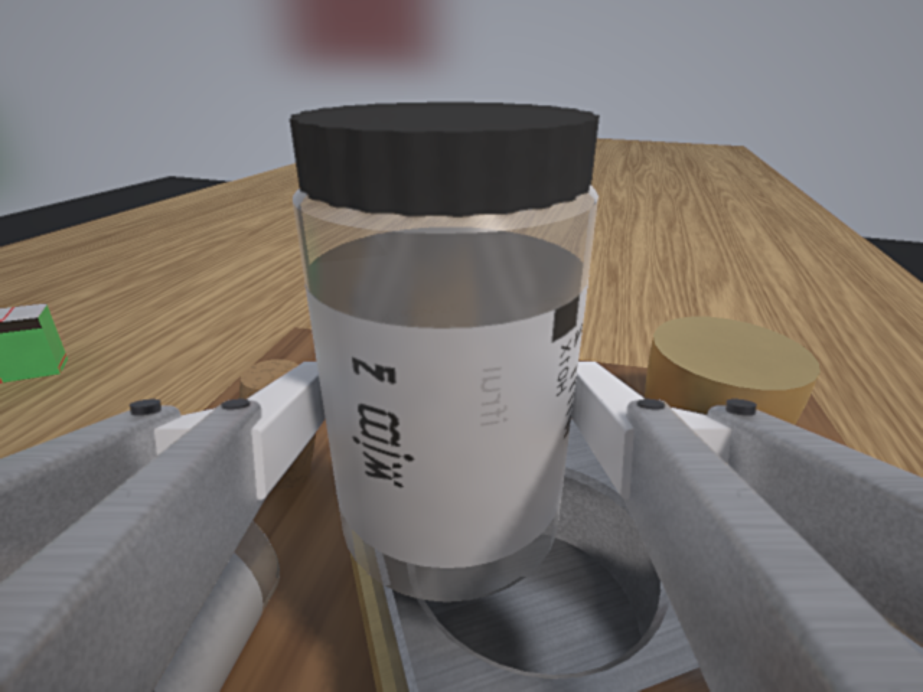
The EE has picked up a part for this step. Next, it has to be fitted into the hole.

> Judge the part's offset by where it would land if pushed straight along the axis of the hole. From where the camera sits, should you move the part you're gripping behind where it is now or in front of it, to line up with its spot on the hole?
In front

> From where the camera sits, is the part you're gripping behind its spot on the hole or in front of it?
Behind

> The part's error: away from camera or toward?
Away from the camera.

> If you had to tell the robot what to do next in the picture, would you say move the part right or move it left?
I'd say move it right.

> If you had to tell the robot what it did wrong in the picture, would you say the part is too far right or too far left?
I'd say it's too far left.

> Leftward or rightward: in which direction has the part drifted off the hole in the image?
Leftward
